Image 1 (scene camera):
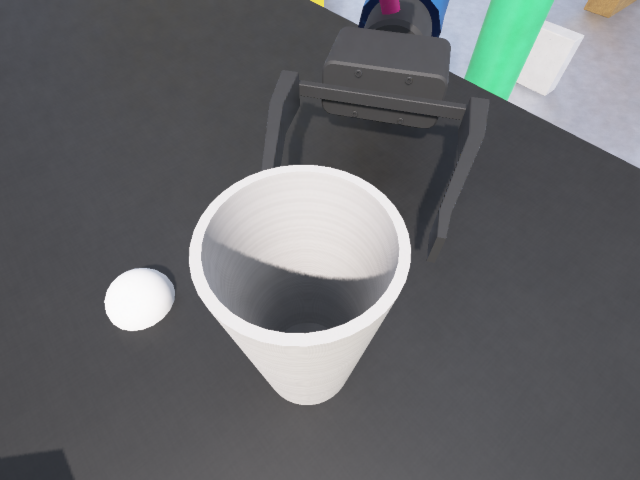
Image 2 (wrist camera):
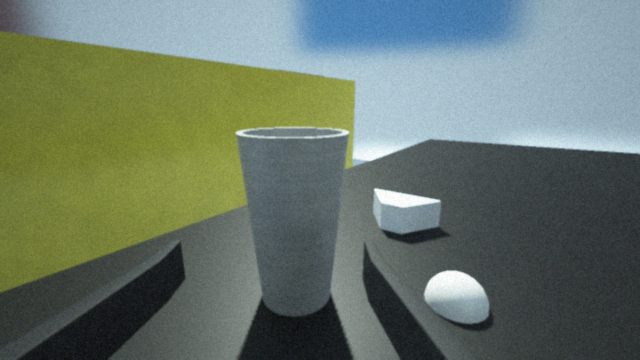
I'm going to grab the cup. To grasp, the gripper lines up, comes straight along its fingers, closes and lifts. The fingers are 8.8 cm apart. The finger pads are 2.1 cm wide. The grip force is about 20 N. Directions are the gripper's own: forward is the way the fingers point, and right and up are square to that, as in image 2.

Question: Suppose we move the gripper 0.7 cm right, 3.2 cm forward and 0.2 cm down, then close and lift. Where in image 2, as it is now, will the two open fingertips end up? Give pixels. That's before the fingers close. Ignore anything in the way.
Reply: (220, 235) and (367, 235)

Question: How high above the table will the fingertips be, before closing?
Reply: 5.3 cm

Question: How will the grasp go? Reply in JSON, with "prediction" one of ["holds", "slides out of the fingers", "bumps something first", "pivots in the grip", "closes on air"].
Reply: {"prediction": "slides out of the fingers"}

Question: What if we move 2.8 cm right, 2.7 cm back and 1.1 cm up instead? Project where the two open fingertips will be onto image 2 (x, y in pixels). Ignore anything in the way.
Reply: (220, 272) and (445, 272)

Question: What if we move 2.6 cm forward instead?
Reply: (203, 236) and (356, 236)
